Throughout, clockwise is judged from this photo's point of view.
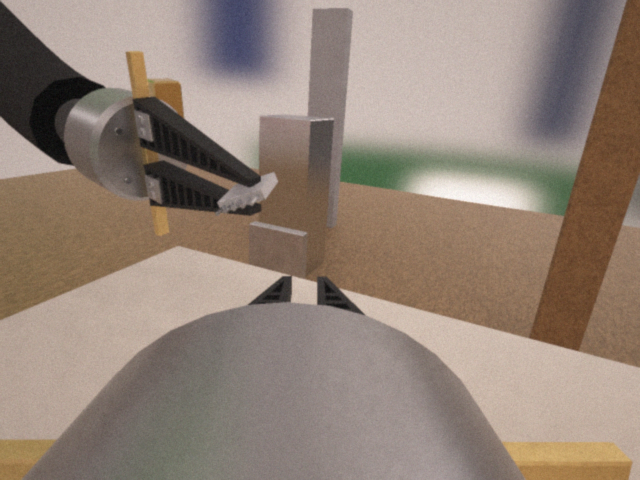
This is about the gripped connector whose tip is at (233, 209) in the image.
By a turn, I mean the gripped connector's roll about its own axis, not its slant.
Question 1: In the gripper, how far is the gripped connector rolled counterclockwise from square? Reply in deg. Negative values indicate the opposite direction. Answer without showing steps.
23.9

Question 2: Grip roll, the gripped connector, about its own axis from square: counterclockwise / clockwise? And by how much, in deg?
23.9° counterclockwise
